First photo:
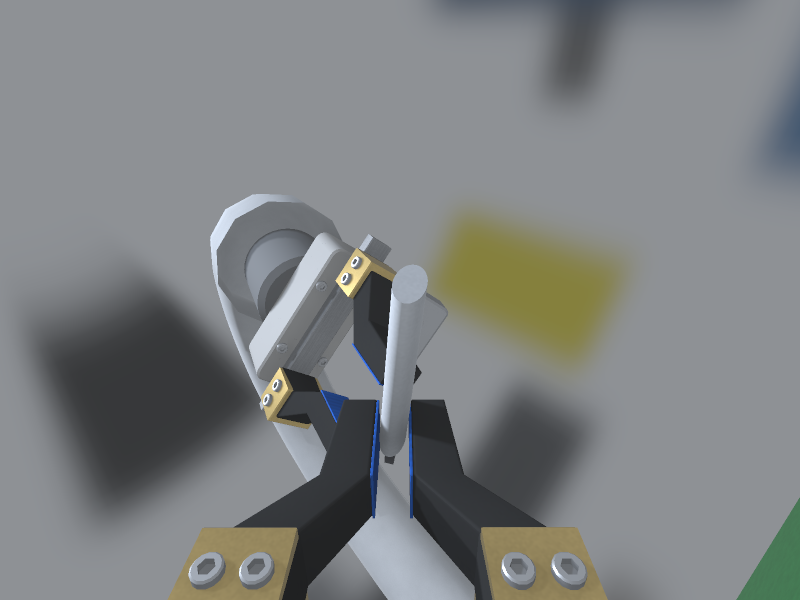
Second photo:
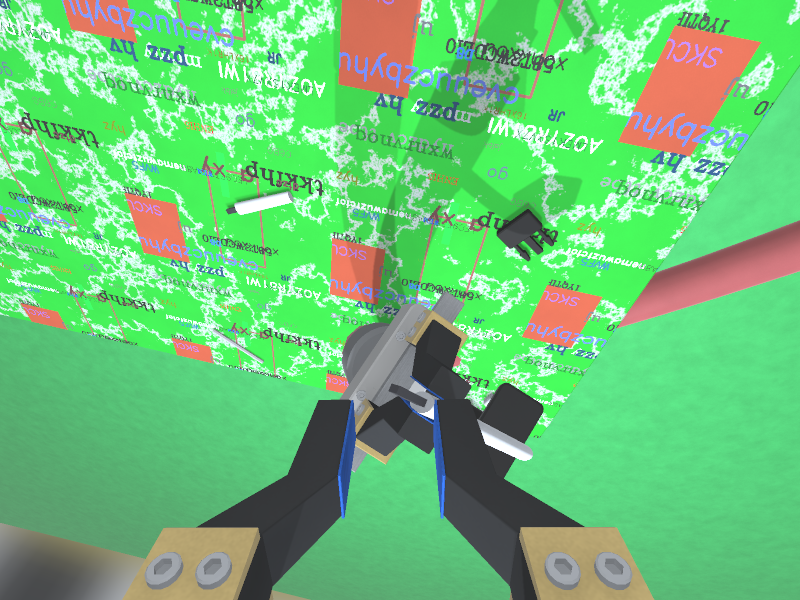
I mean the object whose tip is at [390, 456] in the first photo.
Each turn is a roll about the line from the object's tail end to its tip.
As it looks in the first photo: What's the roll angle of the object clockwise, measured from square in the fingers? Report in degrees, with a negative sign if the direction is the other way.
+12
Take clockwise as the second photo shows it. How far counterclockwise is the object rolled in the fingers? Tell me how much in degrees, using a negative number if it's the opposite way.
+12
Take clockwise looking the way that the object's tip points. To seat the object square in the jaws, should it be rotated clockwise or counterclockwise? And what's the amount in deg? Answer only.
12 degrees counterclockwise
